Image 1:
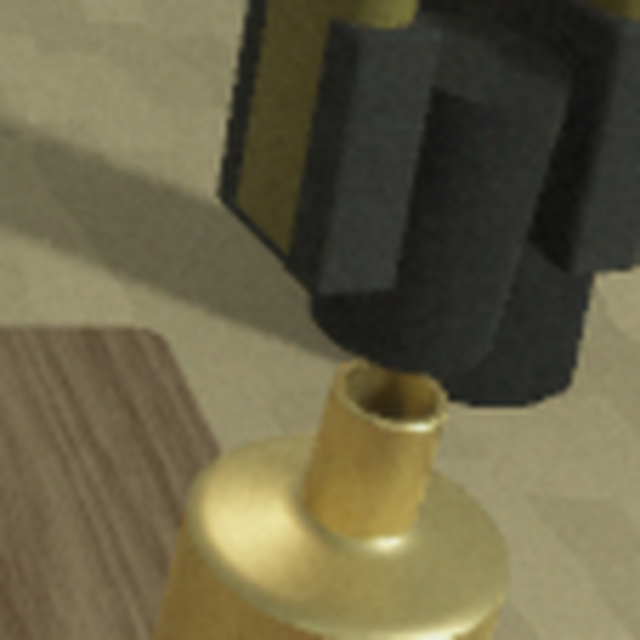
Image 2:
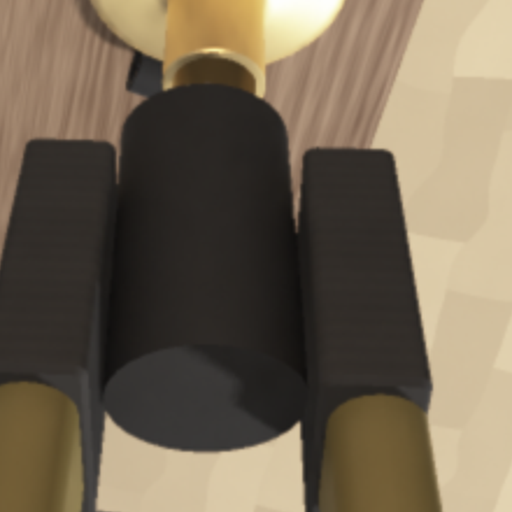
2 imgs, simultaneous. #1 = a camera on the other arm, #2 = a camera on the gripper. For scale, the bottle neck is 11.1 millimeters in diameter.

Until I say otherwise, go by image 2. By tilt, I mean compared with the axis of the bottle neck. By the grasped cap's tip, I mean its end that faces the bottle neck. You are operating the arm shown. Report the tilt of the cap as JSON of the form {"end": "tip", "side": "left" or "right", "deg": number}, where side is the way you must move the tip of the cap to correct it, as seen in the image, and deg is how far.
{"end": "tip", "side": "right", "deg": 2}

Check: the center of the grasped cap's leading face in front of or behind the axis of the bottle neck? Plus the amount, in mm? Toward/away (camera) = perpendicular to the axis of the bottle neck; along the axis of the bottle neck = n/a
In front, 0.4 mm

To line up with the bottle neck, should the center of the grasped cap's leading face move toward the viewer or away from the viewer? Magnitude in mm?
Away, 0.4 mm

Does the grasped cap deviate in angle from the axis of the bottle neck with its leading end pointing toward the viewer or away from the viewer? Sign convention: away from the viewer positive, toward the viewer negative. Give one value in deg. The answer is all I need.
0

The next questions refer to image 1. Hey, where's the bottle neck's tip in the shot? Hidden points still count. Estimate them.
(390, 392)

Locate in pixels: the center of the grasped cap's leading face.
(398, 324)

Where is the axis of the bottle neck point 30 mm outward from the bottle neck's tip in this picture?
(469, 106)

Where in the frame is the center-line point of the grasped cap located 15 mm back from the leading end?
(441, 180)

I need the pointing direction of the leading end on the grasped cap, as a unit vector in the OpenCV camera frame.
[-0.17, 0.86, 0.49]

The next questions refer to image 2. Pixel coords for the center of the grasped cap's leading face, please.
(204, 138)

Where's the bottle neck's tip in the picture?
(213, 86)

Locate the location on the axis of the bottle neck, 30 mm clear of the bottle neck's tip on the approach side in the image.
(207, 355)

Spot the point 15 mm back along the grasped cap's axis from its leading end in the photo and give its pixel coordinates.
(205, 270)

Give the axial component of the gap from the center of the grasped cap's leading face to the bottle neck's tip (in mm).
7.3 mm

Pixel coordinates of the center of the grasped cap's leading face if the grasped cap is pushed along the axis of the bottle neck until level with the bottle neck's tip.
(205, 83)

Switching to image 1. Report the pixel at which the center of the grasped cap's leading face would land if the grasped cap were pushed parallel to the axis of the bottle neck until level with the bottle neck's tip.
(380, 390)
